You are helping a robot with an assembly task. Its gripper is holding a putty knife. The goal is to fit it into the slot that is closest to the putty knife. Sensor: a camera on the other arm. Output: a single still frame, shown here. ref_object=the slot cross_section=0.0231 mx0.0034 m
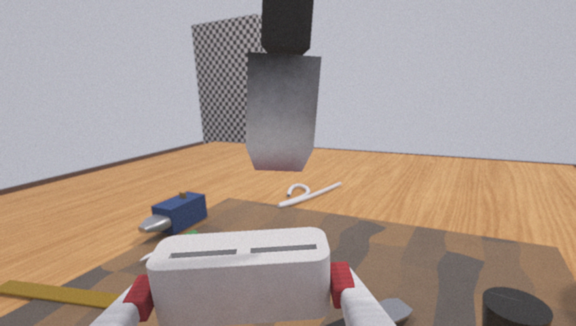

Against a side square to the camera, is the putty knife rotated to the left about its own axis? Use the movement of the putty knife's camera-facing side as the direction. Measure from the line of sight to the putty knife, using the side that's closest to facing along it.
No
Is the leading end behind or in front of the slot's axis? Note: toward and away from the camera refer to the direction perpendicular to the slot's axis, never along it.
Behind
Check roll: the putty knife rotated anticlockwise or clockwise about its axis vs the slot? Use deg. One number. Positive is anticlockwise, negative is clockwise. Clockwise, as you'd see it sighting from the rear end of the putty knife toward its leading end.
2
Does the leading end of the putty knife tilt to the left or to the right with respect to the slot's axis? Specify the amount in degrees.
Left, 6°
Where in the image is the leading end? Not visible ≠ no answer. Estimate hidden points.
(278, 170)
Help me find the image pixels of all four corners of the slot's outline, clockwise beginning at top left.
(250, 248), (316, 243), (317, 249), (249, 253)
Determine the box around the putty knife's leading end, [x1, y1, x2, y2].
[254, 169, 301, 171]
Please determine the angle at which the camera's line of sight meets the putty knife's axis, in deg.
71°
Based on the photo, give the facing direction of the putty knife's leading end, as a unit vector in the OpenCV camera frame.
[-0.06, 0.95, 0.30]
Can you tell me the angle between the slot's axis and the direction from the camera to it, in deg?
58°
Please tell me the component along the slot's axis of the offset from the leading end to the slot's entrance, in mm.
28 mm
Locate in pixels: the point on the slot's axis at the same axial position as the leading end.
(279, 173)
